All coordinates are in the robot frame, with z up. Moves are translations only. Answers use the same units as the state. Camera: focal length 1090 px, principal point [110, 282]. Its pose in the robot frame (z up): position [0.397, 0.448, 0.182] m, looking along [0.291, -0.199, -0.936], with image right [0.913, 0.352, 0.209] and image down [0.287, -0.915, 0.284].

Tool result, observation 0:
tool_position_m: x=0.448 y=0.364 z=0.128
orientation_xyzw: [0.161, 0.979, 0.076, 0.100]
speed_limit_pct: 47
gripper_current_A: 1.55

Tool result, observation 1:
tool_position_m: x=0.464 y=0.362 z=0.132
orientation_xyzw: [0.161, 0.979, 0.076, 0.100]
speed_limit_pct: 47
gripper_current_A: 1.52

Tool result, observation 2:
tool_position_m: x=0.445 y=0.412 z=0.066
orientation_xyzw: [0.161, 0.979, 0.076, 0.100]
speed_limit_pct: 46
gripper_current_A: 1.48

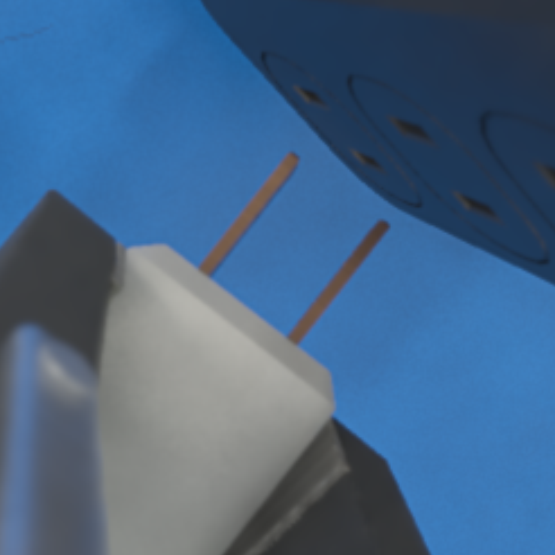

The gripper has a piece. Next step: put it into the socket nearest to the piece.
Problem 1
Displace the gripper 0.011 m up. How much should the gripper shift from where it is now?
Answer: x=0.000 y=0.000 z=0.011
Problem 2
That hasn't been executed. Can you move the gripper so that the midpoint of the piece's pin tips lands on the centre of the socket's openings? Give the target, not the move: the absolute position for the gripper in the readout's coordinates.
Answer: x=0.453 y=0.419 z=0.072
